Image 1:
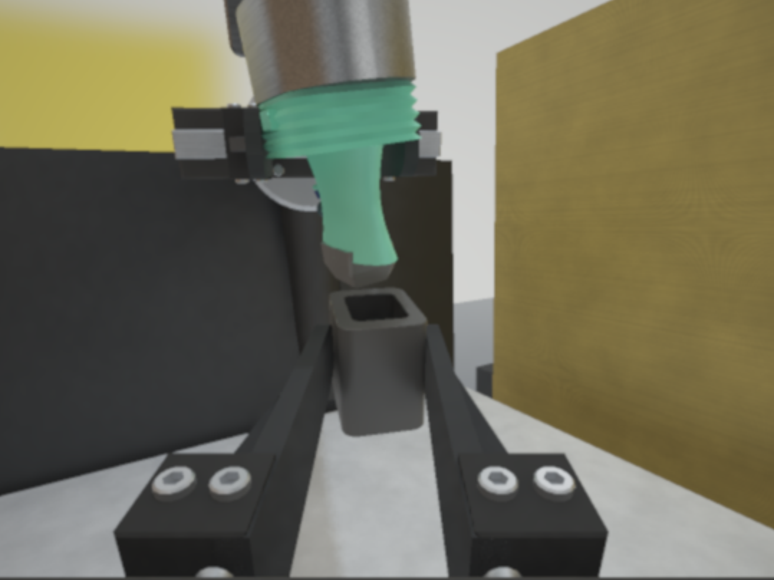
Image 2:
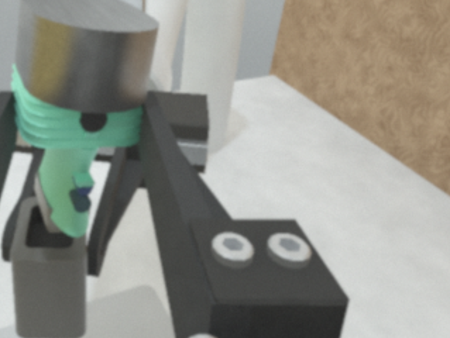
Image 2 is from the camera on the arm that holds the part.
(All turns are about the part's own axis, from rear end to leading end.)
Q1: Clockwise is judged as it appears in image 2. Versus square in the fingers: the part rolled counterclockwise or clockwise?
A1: counterclockwise
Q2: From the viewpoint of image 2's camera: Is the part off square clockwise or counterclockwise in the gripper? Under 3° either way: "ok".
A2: counterclockwise
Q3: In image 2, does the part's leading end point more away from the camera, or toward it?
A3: away
